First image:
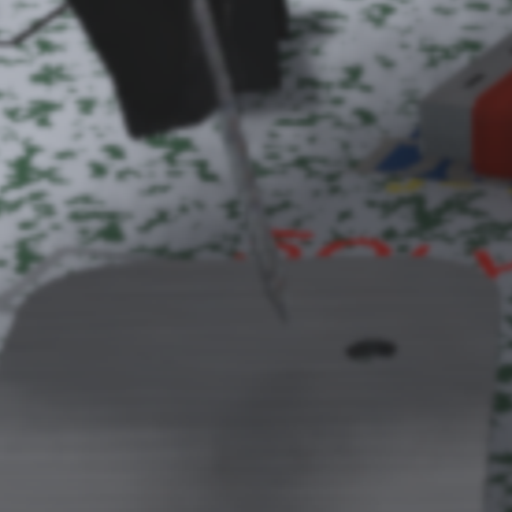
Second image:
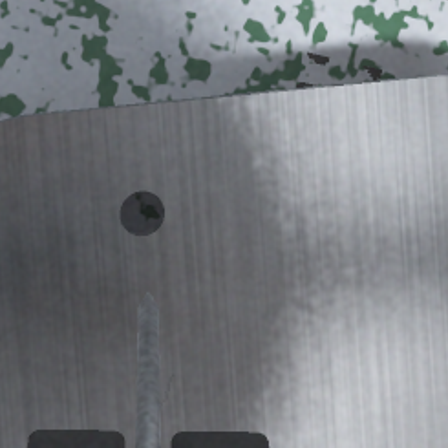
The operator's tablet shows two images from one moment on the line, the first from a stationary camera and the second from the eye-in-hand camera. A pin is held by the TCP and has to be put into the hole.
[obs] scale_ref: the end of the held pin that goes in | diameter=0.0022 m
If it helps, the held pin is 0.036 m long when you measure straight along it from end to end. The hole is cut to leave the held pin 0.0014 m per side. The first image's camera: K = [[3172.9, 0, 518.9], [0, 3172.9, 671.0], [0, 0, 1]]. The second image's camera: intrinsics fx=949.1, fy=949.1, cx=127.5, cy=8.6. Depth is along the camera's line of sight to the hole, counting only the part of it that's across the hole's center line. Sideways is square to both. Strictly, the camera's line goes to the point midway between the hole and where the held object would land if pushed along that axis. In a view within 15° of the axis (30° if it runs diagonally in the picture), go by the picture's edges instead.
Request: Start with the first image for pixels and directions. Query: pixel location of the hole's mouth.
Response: (371, 350)
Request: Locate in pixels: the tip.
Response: (286, 324)
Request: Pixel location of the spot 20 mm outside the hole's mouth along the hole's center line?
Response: (358, 151)
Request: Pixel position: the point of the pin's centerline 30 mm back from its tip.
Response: (197, 14)
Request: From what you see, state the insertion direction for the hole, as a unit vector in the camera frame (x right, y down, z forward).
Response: [0.04, 0.86, 0.51]
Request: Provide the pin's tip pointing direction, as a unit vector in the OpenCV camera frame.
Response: [0.25, 0.92, 0.31]
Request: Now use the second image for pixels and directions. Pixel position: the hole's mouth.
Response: (142, 213)
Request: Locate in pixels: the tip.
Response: (148, 292)
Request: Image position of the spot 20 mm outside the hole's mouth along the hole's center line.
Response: (179, 268)
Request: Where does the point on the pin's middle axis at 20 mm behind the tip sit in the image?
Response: (148, 419)
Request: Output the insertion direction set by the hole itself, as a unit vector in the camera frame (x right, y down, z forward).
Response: [-0.15, -0.03, 0.99]
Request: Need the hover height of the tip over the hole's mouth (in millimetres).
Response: 2.7 mm
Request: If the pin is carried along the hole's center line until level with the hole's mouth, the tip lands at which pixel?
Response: (144, 285)
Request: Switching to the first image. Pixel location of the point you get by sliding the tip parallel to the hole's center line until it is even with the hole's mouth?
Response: (288, 350)
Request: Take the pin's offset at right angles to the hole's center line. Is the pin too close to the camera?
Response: No.
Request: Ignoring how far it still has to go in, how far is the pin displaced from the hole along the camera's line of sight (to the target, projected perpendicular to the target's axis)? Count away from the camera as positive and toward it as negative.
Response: +1.3 mm
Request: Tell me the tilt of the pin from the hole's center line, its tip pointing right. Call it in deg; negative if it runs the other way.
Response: 11
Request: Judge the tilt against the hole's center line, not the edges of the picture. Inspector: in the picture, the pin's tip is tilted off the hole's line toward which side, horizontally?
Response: Right
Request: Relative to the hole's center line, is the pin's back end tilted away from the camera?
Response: Yes
